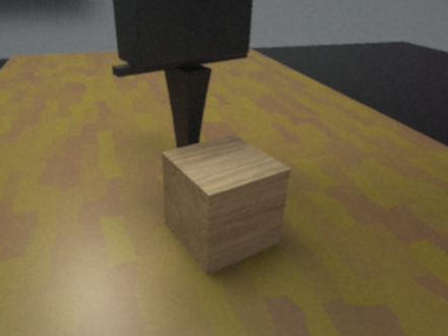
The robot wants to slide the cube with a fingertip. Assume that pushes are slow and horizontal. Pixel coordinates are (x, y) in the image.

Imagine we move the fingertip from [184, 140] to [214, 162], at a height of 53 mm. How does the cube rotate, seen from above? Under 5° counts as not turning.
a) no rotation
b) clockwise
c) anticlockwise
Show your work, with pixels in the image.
In the image, it goes mostly right.
The center of mass is at [221, 198]. Projected to the push's height, it's at [223, 169].
The push's line passes through the center of mass.
Pushing right, through the center of mass, slides it with almost no turn.
Answer: a
